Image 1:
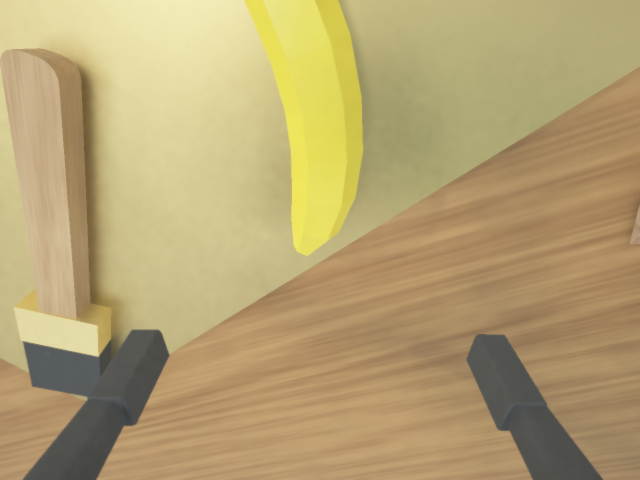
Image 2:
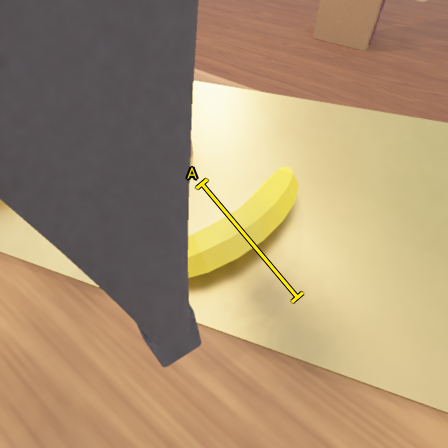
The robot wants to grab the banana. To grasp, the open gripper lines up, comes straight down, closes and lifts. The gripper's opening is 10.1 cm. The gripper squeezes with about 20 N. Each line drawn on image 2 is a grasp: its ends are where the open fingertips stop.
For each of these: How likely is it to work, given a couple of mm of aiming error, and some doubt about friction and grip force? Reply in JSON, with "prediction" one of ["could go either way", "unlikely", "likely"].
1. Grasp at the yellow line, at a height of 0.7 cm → {"prediction": "likely"}
